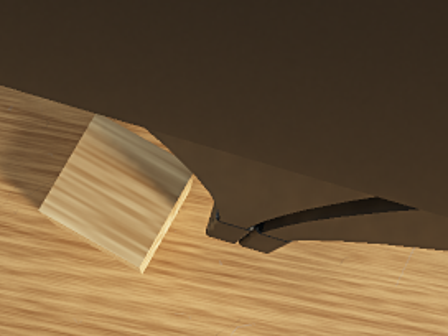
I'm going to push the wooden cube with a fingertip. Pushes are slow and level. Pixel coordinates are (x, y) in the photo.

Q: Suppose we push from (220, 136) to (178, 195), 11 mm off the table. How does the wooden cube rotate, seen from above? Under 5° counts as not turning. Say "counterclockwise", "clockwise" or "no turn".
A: clockwise
